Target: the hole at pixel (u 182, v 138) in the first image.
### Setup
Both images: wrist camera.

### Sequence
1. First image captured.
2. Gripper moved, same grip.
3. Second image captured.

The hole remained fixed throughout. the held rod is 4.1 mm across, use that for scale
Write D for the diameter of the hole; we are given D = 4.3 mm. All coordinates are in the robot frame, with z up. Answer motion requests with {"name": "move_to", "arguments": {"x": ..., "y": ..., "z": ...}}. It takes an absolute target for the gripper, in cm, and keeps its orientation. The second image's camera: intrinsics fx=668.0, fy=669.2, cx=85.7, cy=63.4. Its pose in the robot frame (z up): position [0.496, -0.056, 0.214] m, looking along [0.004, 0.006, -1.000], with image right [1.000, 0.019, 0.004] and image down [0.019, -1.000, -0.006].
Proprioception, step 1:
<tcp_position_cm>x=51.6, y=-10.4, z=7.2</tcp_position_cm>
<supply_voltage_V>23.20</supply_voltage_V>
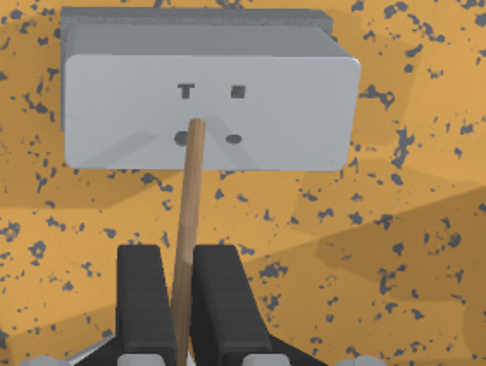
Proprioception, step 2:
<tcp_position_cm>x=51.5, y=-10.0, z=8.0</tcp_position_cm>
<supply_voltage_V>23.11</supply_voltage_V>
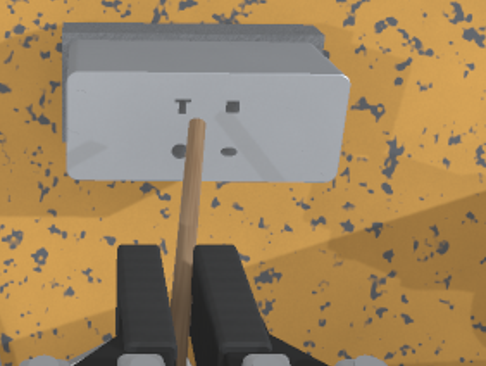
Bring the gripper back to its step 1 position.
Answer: {"name": "move_to", "arguments": {"x": 51.6, "y": -10.4, "z": 7.2}}
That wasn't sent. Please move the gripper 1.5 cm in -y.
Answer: {"name": "move_to", "arguments": {"x": 51.5, "y": -11.5, "z": 8.0}}
